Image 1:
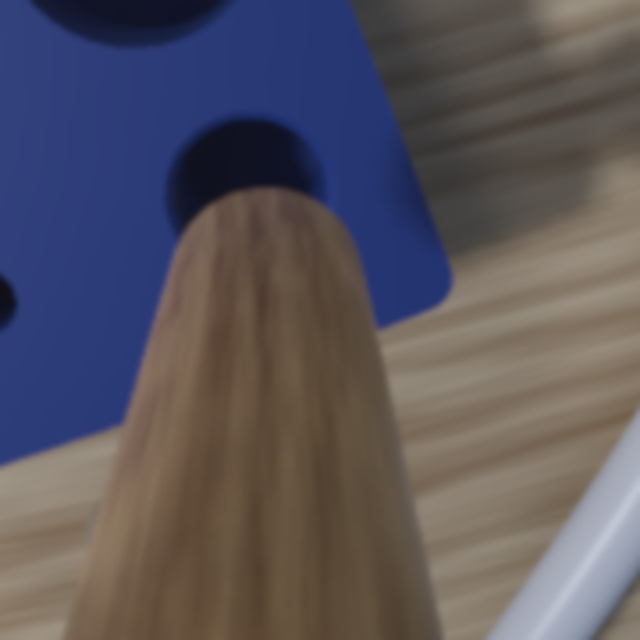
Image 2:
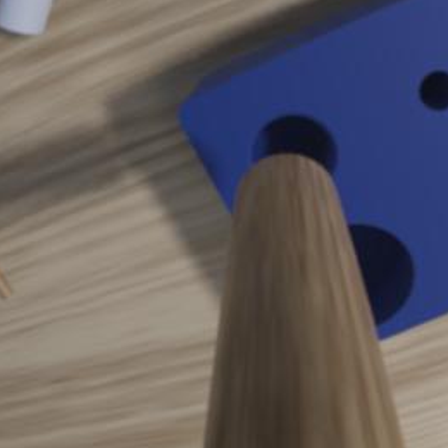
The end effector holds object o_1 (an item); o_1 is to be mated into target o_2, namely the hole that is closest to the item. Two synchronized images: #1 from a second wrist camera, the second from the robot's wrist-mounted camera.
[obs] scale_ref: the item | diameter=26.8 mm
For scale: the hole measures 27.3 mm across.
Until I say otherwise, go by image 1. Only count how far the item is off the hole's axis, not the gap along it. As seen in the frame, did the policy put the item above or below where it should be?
Below
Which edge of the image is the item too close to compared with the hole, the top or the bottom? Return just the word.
bottom
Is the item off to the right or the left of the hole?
It's off to the right.
